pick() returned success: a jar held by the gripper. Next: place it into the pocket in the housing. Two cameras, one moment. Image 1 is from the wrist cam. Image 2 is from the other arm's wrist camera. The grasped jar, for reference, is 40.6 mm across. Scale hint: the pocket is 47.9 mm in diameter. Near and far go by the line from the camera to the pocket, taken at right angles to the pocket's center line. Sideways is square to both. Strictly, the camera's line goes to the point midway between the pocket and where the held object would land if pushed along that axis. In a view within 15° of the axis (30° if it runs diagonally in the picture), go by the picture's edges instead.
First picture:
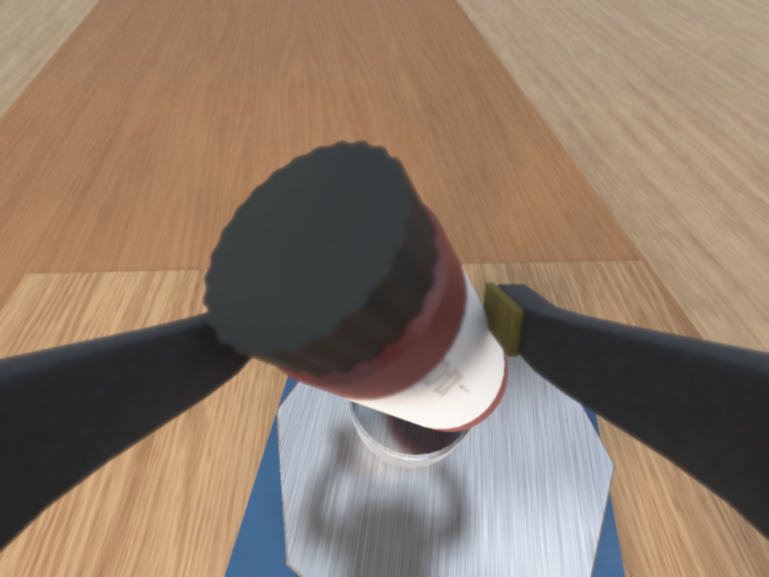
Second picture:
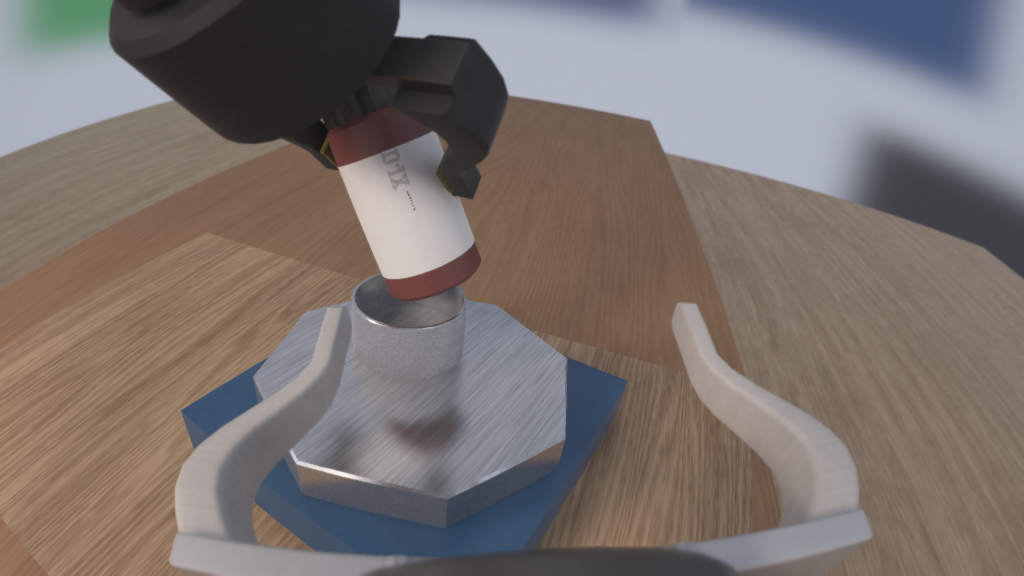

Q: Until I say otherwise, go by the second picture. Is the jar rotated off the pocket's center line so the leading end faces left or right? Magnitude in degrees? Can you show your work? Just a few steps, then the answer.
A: Leading end at (437, 279)
50 mm back along its center line: (393, 167)
If it were straight, that would be at (446, 163)
The difference has a component of 52.3 px left
At about 2.58 px/mm, that's 52.3 / 2.58 = 20.3 mm
Its rear end leans asin(20.3 / 50) = 24° that way, so its leading end points right
=> right, 24 deg

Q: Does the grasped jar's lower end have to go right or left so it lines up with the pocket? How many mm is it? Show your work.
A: Leading end at (437, 279), pocket at (409, 296)
Gap along the axis ≈ 11.3 mm
Pushed straight in, it lands at (435, 302)
Its miss has a component of 26.3 px right
Scale that way ≈ 2.31 px/mm
Offset = 26.3 / 2.31 = 11.4 mm
=> left, 11.4 mm

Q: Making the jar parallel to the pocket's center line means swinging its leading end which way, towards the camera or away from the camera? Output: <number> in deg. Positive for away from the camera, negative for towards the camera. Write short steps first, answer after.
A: If it were straight, the jar would be seen about 62° from end-on
It's seen about 71° from end-on
Its rear end leans 71 - 62 = 9° away from the camera, so its leading end points towards the camera
=> 9

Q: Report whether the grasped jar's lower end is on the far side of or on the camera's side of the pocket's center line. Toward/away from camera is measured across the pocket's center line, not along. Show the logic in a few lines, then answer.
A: The second picture: leading end at (437, 279), pocket at (409, 296)
The first picture: leading end at (448, 370), pocket at (413, 385)
Let g be the gap along the axis, d the offset away from the second picture's camera, and s the offset to the right in the second picture
s ≈ 11.4 mm
In the second picture it looks 7.7 mm out along the axis: 0.87 g + 0.5 d - 0.01 s = 7.7
In the first picture it looks 11.1 mm across the axis (right is positive): -0.65 d + 0.76 s = 11.1
Solving: g = 11.1 mm, d = -3.7 mm
=> camera's side
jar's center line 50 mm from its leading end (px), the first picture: (389, 318)
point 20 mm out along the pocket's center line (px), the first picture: (416, 366)
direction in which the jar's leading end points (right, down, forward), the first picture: [0.43, 0.44, 0.79]
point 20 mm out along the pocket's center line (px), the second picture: (411, 255)
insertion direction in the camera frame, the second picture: [-0.12, 0.87, 0.48]
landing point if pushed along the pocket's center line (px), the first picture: (443, 380)

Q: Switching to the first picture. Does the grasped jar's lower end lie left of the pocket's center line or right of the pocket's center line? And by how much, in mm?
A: right, 10.5 mm

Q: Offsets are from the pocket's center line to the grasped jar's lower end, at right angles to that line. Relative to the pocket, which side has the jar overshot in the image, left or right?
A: Right
